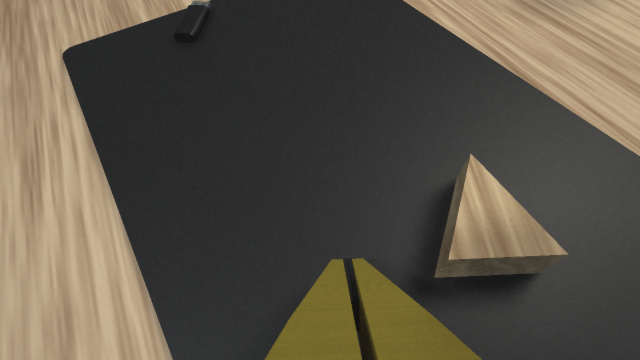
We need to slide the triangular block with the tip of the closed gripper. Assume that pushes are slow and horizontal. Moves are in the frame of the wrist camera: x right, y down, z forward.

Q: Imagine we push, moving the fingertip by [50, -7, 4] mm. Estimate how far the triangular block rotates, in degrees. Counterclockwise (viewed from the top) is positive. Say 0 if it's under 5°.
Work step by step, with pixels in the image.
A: The push goes from [347, 272] to [461, 252].
In the image, it goes mostly right.
The center of mass is at [484, 229].
The push's line passes below the center of mass.
Pushing right, below the center of mass, turns it counterclockwise.
Answer: 21

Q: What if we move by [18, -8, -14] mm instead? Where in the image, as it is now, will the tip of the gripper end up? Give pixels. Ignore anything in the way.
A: [396, 260]
